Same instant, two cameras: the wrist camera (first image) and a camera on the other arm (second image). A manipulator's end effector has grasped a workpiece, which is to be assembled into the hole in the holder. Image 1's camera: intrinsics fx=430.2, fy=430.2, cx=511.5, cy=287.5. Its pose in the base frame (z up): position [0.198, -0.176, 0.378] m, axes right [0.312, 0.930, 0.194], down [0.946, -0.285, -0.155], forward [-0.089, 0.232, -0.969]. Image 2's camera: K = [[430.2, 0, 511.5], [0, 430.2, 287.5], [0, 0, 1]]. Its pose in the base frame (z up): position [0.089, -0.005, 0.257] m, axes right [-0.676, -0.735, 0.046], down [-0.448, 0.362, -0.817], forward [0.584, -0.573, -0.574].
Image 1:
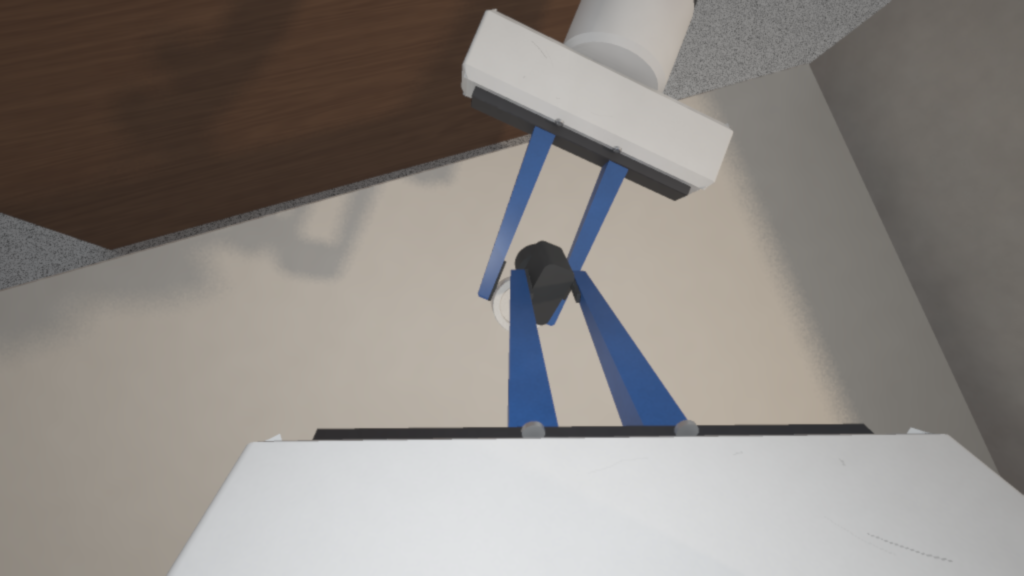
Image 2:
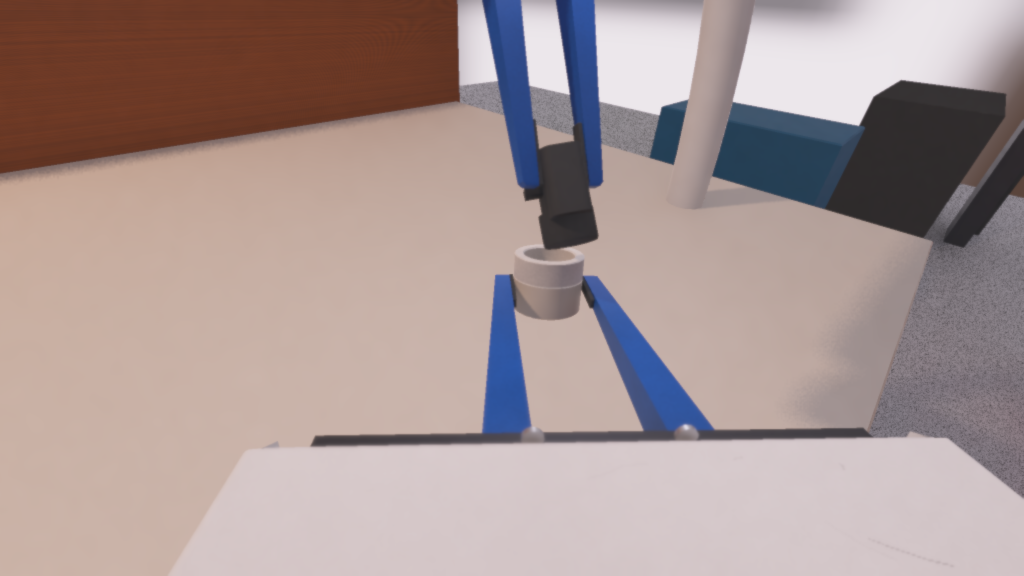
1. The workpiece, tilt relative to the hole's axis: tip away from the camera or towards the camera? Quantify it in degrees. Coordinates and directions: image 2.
22° towards
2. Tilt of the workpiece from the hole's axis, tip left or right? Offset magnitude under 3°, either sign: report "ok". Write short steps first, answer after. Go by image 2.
Tip at (571, 243)
30 mm back along its center line: (555, 162)
If it were straight, that would be at (579, 156)
The difference has a component of 22.7 px left
At about 2.91 px/mm, that's 22.7 / 2.91 = 7.8 mm
Its tail end leans asin(7.8 / 30) = 15° that way, so its tip points right
So: Right
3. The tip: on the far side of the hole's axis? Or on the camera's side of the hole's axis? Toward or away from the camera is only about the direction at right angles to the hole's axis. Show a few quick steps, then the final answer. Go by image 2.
Tip at (571, 243), hole at (549, 253)
Gap along the axis ≈ 10.3 mm
Pushed straight in, it lands at (569, 271)
Its miss has a component of 16.2 px towards the camera
Scale that way ≈ 0.75 px/mm
Offset = 16.2 / 0.75 = 21.6 mm
So: Camera's side
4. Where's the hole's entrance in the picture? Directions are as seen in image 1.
(521, 305)
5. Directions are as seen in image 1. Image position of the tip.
(535, 261)
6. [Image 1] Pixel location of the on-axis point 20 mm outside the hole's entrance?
(526, 310)
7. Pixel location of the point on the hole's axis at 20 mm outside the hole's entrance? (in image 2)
(552, 205)
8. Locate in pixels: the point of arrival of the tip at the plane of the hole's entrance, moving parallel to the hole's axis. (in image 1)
(531, 261)
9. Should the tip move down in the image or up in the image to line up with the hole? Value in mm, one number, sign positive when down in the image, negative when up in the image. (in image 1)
22.4
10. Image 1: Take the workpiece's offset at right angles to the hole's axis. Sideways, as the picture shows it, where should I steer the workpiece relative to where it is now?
Further left
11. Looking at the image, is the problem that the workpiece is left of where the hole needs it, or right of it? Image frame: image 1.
It's right of it.
